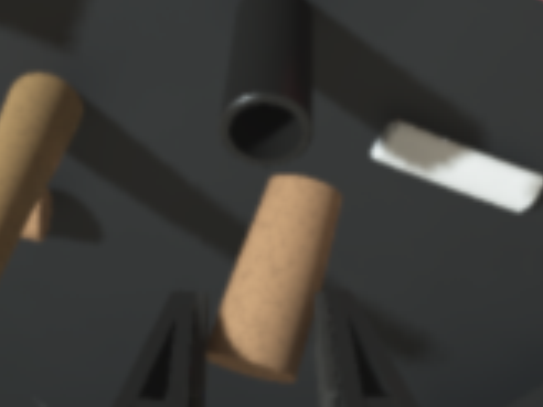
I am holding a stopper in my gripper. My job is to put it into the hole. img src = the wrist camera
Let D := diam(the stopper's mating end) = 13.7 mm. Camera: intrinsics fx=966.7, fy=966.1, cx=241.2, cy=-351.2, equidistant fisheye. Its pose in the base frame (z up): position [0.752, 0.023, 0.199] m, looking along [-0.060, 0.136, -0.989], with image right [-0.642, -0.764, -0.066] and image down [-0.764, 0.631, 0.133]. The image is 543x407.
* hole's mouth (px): [265, 132]
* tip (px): [305, 190]
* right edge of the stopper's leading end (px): [342, 199]
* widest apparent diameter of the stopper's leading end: 74 px
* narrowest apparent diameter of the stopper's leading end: 24 px
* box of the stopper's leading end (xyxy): [269, 175, 342, 205]
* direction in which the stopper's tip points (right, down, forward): [0.29, -0.59, 0.75]
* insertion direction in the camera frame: [0.07, -0.13, 0.99]
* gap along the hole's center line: 25.2 mm
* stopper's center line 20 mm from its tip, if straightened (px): [304, 272]
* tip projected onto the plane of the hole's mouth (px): [307, 107]
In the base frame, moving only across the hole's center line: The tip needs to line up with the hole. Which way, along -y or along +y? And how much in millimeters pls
9.9 mm +y
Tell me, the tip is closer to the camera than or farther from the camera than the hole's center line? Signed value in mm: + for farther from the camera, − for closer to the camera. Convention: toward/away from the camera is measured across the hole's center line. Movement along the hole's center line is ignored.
-6.4
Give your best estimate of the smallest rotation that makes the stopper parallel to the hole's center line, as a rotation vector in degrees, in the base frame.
[30, 13, 0]
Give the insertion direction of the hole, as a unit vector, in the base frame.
[0.00, 0.00, -1.00]
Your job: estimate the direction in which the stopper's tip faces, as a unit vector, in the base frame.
[0.22, -0.49, -0.84]
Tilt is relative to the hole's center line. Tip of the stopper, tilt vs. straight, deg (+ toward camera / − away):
30°
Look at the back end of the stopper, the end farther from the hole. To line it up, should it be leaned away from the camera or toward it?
Toward it
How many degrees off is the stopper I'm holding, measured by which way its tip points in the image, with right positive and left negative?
13°
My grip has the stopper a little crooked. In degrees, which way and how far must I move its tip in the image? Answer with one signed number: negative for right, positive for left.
13°
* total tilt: 33 degrees
